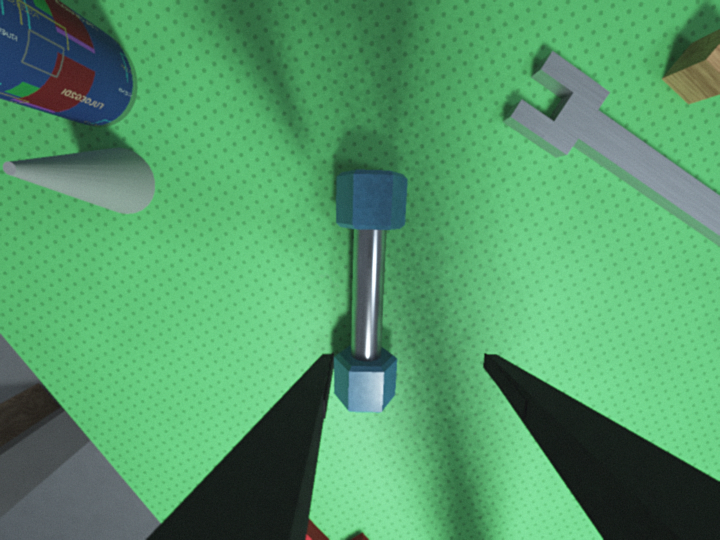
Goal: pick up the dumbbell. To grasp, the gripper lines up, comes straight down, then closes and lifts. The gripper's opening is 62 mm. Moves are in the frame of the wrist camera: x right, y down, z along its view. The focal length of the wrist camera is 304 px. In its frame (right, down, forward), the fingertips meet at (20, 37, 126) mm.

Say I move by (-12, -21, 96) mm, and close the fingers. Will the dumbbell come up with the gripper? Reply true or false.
false

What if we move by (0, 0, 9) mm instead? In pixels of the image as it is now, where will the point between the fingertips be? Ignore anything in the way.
(405, 353)

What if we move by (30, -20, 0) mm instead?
(481, 311)

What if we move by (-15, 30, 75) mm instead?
(367, 371)

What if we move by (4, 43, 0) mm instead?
(419, 464)
